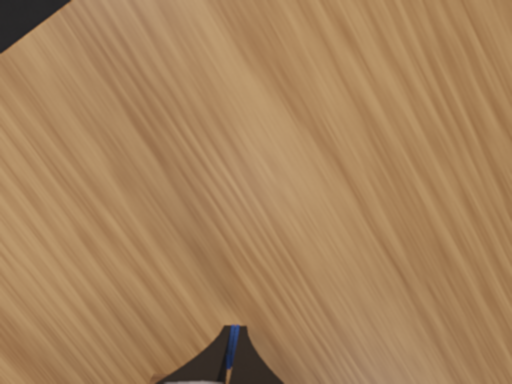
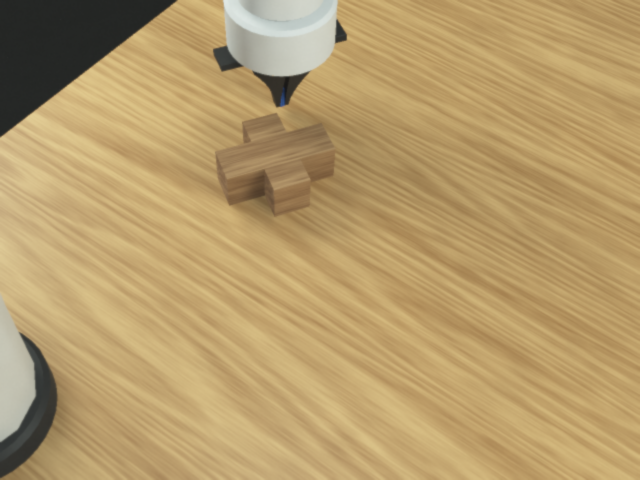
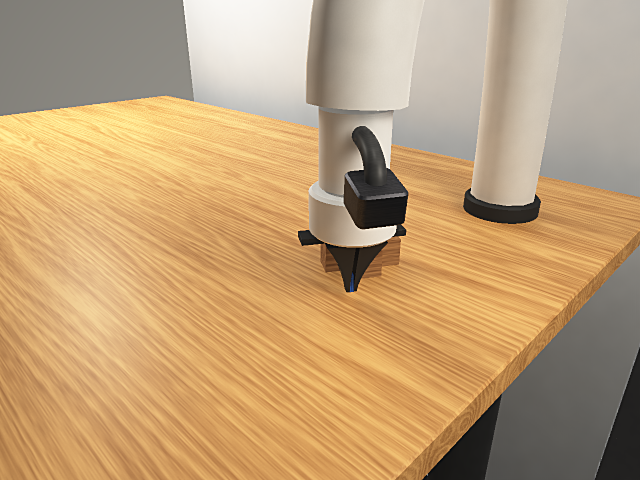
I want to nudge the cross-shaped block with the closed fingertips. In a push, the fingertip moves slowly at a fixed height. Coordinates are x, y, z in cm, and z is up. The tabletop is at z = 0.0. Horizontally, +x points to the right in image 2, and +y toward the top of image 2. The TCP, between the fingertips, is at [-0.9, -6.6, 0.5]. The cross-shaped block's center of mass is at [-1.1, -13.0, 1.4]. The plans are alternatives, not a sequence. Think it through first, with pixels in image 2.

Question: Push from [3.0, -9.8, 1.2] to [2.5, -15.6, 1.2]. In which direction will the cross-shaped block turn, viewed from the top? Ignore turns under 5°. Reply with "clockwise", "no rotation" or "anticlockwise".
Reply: Center of mass: [275, 164]
Path: [336, 132] to [329, 197]
Looking along the push, its line passes 3.8 cm left of the center of mass.
Pushing on the left turns it clockwise.
Answer: clockwise

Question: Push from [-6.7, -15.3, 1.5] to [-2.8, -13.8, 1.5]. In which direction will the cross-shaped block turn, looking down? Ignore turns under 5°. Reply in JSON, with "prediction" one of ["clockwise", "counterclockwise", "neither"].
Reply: Center of mass: [275, 164]
Path: [188, 187] to [250, 170]
Looking along the push, its line passes 0.1 cm right of the center of mass.
That leaves almost no lever to turn it.
Answer: {"prediction": "neither"}

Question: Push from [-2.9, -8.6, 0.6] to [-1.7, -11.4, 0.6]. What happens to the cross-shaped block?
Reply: Center of mass: [275, 164]
Path: [252, 122] to [267, 153]
The line of the push goes through the center of mass.
That leaves almost no lever to turn it.
Answer: It slides along with almost no turn.
